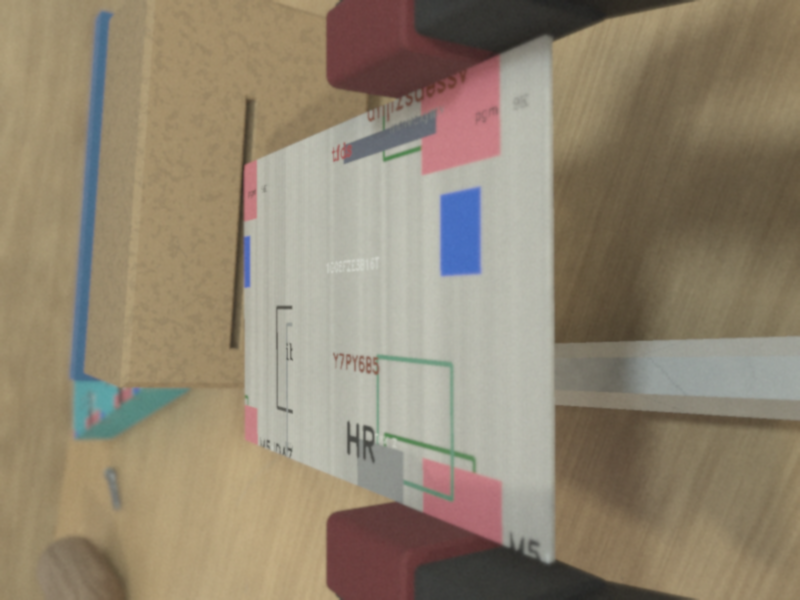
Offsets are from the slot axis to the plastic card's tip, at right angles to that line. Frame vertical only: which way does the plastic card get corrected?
Toward the top
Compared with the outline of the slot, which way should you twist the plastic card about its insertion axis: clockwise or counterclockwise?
Twist it clockwise.
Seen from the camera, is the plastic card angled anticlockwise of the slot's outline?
Yes
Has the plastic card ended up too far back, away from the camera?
No
